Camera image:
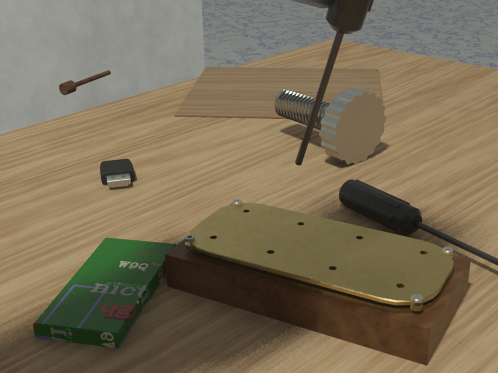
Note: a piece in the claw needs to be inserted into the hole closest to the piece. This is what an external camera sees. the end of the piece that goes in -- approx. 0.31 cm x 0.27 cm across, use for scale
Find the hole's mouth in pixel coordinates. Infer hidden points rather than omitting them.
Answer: (300, 223)
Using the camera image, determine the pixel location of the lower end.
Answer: (298, 163)
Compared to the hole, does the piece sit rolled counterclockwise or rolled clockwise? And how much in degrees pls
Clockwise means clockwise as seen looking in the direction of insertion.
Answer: Hard to tell from this view: probably between 30.0 degrees clockwise and 37.0 degrees counterclockwise. I'd look again from closer, or from another side.
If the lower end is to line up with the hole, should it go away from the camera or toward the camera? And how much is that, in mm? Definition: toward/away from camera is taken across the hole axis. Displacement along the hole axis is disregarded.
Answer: Away, 6 mm
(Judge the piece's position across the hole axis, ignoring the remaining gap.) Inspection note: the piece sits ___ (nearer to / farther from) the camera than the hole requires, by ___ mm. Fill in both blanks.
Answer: Nearer to, 6 mm
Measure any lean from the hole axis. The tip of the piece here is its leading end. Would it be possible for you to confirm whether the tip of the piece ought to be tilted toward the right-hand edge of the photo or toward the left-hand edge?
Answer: It ought to be tilted toward the right-hand edge.
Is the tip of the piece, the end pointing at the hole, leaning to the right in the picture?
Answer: No
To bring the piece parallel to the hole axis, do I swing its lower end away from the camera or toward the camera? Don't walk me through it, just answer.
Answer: Toward
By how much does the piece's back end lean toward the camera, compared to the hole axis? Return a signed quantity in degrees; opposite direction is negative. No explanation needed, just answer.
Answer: +12.9
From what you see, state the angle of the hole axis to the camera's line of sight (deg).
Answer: 62.5 degrees
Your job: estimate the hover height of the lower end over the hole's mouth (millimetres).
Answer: 34 mm
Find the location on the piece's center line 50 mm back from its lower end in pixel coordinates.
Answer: (328, 69)
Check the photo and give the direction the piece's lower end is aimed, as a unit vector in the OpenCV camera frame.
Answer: [-0.21, 0.77, 0.61]
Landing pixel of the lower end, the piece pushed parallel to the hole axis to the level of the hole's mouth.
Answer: (297, 229)
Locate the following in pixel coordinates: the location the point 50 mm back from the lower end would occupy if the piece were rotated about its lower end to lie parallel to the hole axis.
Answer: (298, 55)
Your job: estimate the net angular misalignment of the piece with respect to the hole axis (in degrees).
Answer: 19.2 degrees
